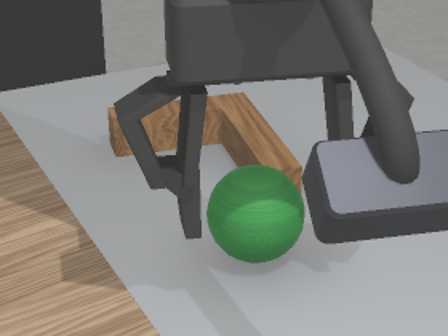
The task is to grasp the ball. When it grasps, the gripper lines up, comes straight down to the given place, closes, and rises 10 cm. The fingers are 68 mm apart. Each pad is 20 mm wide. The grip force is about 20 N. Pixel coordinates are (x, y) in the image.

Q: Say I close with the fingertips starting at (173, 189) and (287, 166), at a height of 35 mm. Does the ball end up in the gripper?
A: No.
